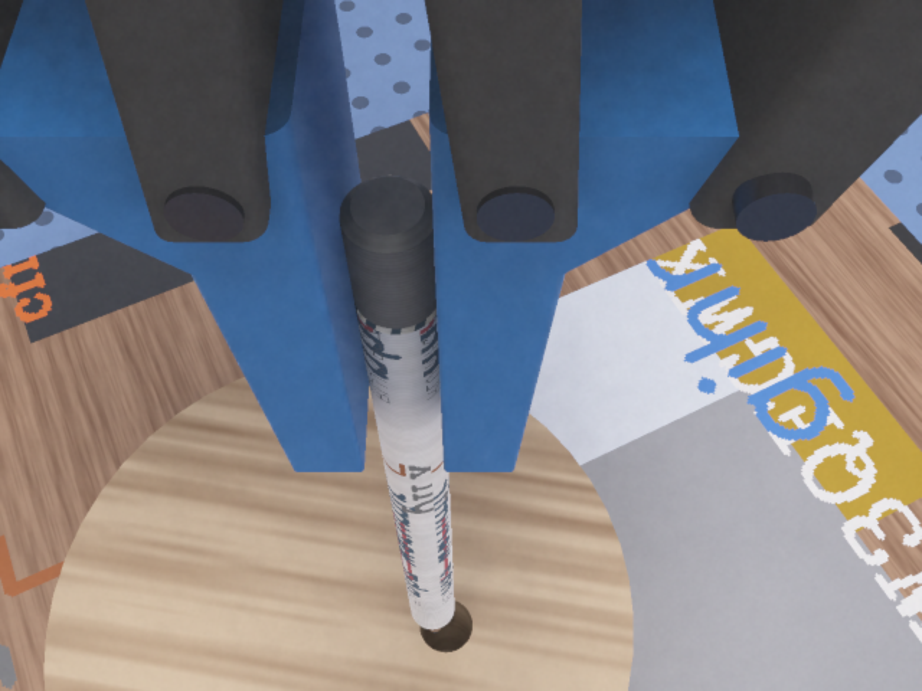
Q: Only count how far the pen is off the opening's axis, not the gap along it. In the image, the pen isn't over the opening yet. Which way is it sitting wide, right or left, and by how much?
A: Left, 2.1 mm

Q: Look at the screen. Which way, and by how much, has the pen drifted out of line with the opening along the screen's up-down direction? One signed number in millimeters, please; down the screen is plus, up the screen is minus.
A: +1.8 mm

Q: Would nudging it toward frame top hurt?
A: No
